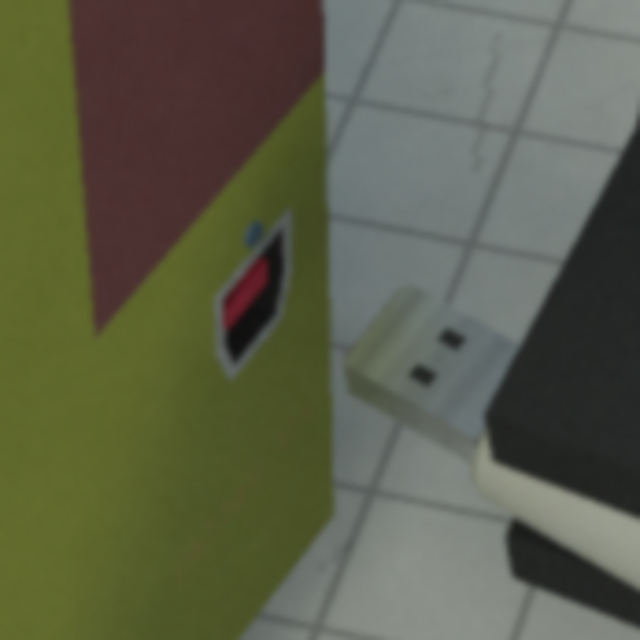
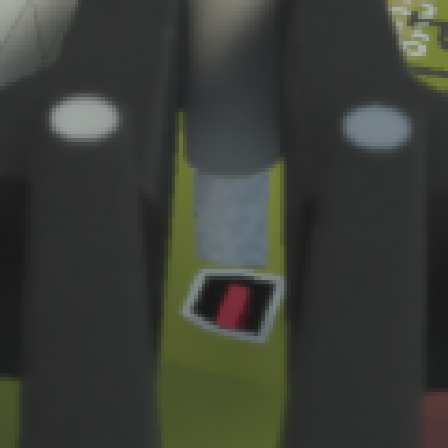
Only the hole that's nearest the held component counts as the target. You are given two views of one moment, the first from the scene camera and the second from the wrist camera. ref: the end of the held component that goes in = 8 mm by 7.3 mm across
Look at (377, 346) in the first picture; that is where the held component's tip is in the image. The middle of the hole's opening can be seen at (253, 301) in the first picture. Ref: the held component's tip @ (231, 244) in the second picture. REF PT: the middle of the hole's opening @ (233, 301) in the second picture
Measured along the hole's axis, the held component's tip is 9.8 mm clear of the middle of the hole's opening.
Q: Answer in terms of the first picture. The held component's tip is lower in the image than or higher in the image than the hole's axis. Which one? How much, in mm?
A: higher, 0.2 mm

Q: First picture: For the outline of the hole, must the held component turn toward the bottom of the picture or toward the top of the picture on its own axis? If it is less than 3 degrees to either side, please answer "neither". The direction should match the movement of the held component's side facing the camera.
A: up

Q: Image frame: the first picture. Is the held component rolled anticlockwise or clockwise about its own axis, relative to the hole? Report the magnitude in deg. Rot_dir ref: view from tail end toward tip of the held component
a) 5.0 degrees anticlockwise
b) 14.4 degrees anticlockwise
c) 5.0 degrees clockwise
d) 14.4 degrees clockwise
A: b

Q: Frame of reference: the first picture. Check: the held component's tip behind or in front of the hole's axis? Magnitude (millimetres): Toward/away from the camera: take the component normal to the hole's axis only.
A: behind, 0.9 mm
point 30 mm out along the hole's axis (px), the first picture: (624, 445)
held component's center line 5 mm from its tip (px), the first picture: (433, 378)
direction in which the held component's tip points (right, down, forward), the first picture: [-0.81, -0.45, 0.37]
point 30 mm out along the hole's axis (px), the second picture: (247, 97)
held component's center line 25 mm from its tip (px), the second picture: (233, 42)
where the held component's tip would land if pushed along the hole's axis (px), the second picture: (226, 304)
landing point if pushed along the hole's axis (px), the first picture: (259, 299)

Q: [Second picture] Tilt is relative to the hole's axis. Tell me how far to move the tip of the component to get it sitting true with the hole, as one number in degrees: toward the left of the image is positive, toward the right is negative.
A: 2.4°

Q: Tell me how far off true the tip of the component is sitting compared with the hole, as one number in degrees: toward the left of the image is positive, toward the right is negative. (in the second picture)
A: -2.4°
